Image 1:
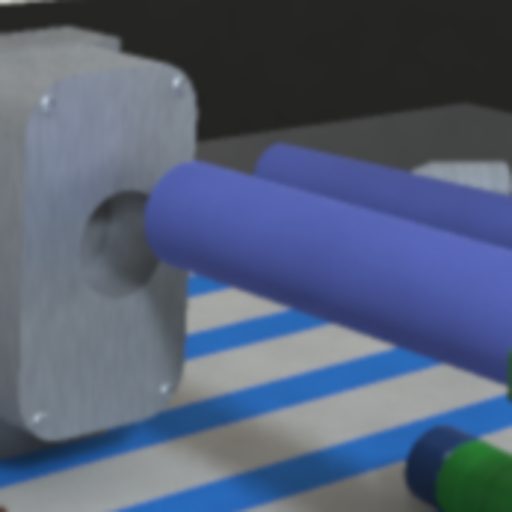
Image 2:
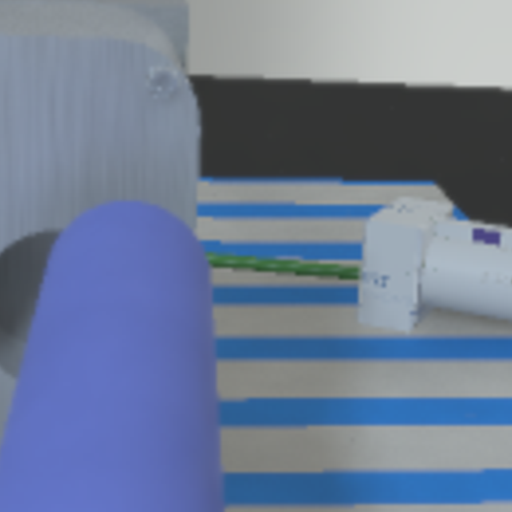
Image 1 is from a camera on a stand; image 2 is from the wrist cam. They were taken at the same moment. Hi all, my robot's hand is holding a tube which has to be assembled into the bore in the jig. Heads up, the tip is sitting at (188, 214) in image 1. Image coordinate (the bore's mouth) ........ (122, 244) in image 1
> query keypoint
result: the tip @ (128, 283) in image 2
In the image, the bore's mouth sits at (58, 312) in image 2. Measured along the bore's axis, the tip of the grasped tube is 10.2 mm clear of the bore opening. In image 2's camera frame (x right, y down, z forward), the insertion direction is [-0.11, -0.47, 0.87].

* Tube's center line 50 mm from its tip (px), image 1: (341, 263)
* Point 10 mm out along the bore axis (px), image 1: (152, 255)
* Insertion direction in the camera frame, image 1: [-0.54, -0.23, 0.81]
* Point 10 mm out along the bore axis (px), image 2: (60, 334)
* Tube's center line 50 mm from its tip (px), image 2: (117, 399)
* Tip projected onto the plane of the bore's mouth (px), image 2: (124, 262)
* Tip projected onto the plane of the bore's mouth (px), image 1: (157, 204)

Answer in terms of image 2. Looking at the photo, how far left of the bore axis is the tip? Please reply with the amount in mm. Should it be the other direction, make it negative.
-10.5

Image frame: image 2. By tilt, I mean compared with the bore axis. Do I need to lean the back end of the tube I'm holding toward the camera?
No.

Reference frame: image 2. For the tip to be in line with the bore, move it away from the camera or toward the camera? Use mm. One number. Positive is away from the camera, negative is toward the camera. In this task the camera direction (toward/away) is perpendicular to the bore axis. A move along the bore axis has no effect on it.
6.4
